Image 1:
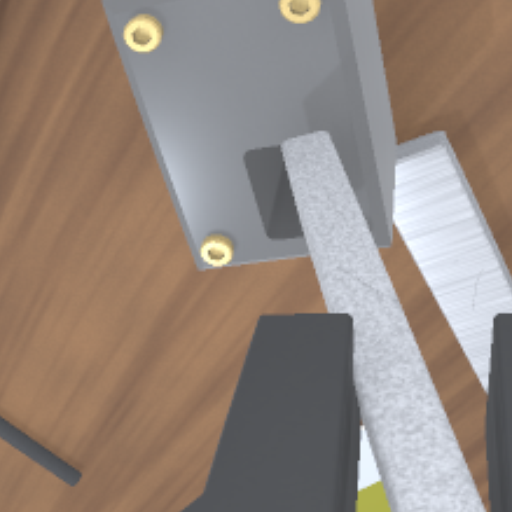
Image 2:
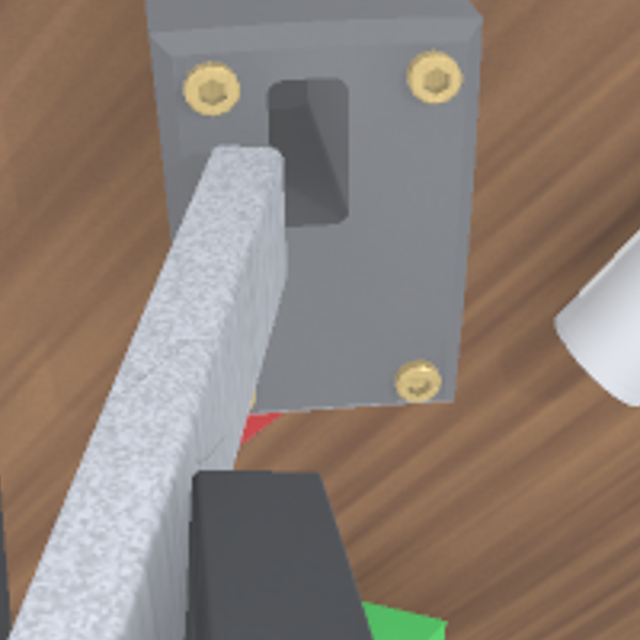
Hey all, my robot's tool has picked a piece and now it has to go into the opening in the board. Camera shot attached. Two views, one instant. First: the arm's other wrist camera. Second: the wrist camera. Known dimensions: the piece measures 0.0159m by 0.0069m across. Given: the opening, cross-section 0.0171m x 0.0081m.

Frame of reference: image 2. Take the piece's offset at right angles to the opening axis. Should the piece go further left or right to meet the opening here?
right

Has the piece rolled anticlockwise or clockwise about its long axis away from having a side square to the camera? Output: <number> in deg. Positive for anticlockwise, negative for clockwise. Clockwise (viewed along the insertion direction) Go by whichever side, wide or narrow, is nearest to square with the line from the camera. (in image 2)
18

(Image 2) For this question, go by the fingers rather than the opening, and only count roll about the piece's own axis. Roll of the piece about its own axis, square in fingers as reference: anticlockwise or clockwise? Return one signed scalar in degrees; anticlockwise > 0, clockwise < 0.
7

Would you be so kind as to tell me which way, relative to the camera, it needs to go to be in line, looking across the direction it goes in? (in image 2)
Toward the camera

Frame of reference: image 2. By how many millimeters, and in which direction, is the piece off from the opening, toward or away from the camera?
3 mm away from the camera

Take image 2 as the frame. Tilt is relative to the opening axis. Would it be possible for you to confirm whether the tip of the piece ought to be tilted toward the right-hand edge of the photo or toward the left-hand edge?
It ought to be tilted toward the left-hand edge.

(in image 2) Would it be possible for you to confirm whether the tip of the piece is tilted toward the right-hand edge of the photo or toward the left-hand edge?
It is tilted toward the right-hand edge.

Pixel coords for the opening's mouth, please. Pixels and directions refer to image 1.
[280, 194]

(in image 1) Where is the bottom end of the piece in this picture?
[314, 180]

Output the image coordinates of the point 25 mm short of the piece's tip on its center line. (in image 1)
[349, 279]

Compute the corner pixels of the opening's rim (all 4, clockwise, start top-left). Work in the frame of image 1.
[240, 151], [294, 143], [317, 235], [268, 241]

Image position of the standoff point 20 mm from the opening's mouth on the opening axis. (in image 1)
[262, 277]

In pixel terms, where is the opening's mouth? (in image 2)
[309, 154]

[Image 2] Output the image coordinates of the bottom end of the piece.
[251, 213]

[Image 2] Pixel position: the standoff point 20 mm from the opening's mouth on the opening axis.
[342, 255]

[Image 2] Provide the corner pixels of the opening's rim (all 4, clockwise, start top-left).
[266, 81], [348, 77], [349, 223], [273, 228]

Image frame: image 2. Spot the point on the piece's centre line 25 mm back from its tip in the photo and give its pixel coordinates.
[201, 360]

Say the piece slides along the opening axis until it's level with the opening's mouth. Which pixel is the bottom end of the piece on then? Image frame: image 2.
[247, 194]

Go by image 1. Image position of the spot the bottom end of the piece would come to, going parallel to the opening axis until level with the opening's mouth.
[317, 165]
